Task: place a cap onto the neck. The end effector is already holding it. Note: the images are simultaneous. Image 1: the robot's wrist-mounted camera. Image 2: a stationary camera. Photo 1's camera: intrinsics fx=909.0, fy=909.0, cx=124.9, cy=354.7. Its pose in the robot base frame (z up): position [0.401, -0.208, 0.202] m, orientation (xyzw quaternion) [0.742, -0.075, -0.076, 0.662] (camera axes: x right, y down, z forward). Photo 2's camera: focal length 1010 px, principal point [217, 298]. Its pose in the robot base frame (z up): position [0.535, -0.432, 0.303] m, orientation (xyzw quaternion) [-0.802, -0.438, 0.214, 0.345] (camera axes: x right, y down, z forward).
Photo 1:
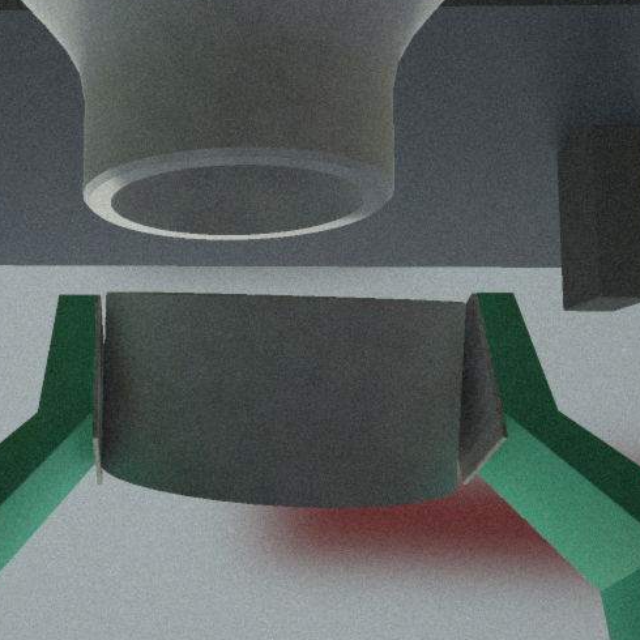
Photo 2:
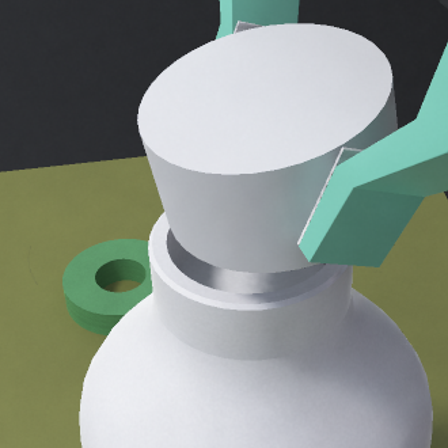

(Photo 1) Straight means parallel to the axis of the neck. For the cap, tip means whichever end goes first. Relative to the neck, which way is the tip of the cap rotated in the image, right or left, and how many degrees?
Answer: Right, 2 degrees
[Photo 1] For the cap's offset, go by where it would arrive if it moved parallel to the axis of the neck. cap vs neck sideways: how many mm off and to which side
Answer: 6.3 mm, right
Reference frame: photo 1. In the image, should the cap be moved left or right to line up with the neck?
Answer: Left
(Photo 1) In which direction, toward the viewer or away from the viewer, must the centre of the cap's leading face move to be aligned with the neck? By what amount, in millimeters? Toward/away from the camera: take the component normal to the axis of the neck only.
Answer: 4.4 mm away
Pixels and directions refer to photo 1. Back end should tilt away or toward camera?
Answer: toward
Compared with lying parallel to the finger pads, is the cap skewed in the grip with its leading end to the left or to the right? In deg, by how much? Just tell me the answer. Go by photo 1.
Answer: 2° right
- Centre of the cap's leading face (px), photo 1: [280, 297]
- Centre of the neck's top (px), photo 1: [235, 204]
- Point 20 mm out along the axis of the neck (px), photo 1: [235, 338]
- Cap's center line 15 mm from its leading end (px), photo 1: [276, 403]
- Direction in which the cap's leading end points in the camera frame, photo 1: [0.03, -1.00, -0.06]
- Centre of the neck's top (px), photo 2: [250, 237]
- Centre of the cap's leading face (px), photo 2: [282, 191]
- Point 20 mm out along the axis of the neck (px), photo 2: [248, 161]
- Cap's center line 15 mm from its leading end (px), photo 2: [270, 132]
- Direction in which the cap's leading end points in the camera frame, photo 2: [0.21, 0.70, 0.69]
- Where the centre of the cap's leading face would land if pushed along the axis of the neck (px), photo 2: [282, 246]
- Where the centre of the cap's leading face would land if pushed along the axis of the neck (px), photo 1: [279, 195]
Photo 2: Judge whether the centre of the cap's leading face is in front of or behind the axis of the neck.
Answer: In front
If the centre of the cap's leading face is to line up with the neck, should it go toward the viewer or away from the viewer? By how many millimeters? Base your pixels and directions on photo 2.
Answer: 3.4 mm away
